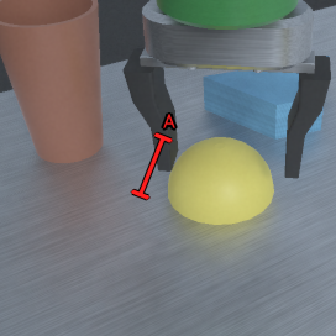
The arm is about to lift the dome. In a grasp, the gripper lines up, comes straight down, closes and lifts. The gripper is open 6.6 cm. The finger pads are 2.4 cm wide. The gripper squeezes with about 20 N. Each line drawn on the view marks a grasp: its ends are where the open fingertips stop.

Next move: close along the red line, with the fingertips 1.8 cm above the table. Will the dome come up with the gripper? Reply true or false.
false
